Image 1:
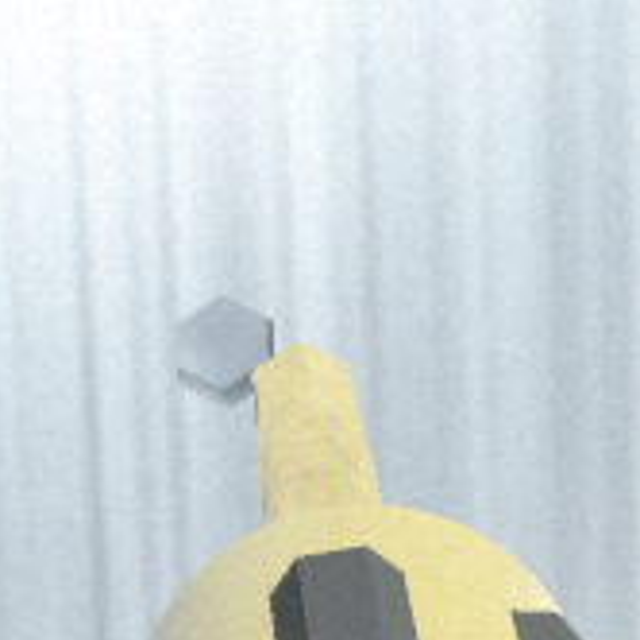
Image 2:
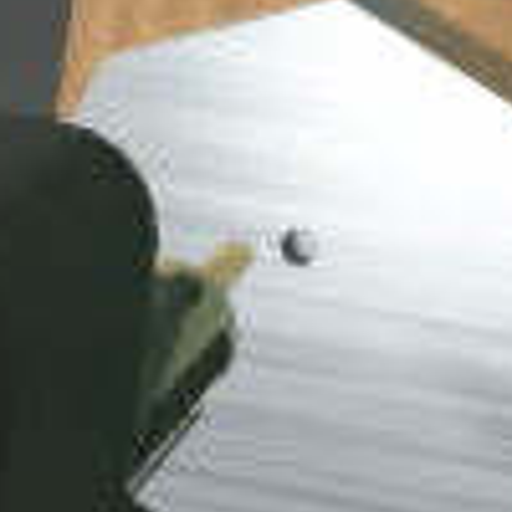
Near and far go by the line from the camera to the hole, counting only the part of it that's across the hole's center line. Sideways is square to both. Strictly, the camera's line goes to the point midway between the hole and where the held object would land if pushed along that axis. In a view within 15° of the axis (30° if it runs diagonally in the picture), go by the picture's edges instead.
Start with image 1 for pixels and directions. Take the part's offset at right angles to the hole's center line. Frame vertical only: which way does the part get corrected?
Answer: Toward the bottom

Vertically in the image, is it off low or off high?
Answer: High

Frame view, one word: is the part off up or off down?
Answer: up

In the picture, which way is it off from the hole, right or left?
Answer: right

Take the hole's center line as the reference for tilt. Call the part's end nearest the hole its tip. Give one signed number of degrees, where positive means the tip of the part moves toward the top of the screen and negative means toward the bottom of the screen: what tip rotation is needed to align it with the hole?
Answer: -8

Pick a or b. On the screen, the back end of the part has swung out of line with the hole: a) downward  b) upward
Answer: a
